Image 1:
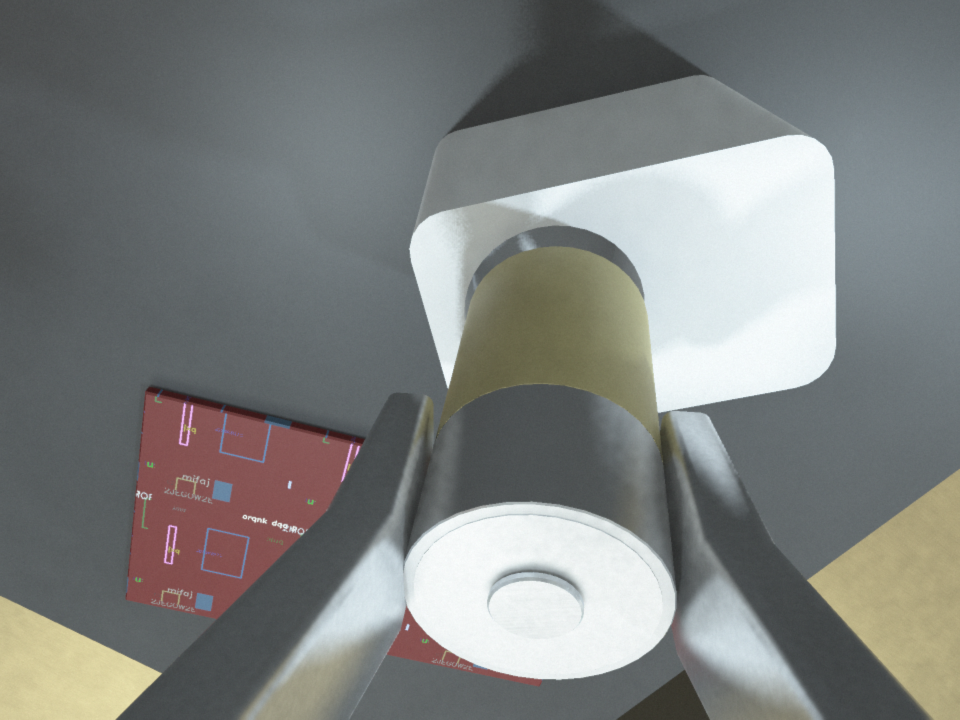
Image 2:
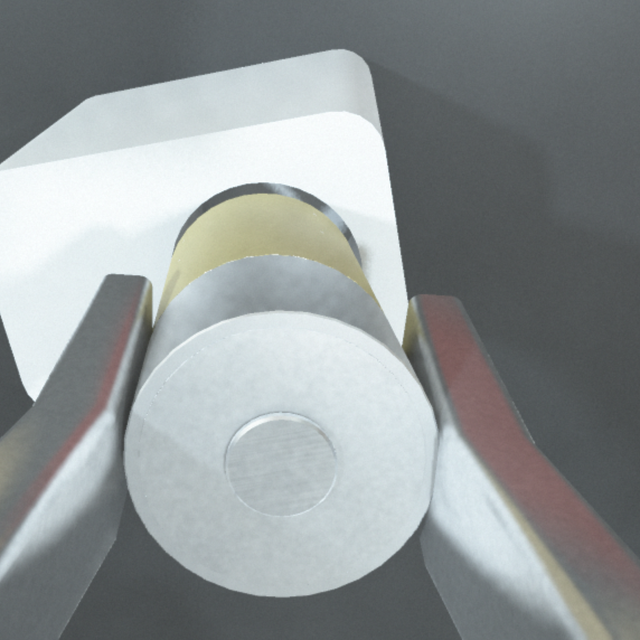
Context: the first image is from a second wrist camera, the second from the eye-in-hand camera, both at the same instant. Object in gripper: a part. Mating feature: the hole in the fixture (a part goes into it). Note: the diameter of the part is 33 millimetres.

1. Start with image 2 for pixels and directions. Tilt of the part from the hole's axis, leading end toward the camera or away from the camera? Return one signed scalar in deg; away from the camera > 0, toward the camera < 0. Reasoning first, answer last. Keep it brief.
If it were straight, the part would be seen about 25° from end-on
It's seen about 17° from end-on
Its rear end leans 25 - 17 = 8° toward the camera, so its leading end points away from the camera
So: +8
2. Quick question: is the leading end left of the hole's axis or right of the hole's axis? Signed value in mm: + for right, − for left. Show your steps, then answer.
Leading end at [262, 286], hole at [265, 273]
Gap along the axis ≈ 5.9 mm
Pushed straight in, it lands at [265, 273]
Its miss has a component of 0.1 px left
Scale that way ≈ 5.59 px/mm
Offset = 0.1 / 5.59 = 0.0 mm
So: 0.0
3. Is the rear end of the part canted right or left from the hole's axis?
right
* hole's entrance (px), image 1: [554, 312]
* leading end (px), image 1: [556, 326]
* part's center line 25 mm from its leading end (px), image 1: [550, 411]
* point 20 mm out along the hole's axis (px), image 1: [563, 362]
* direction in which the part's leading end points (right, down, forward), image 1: [0.12, -0.58, 0.81]
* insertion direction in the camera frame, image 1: [0.01, -0.48, 0.88]
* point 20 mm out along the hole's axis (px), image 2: [255, 323]
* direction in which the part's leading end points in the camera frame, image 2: [0.03, -0.24, 0.97]
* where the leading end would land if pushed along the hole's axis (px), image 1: [554, 312]
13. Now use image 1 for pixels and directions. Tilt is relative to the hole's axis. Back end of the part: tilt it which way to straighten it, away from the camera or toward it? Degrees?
Toward the camera, 6°
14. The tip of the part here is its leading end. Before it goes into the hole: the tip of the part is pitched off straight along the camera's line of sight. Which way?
Toward the lens
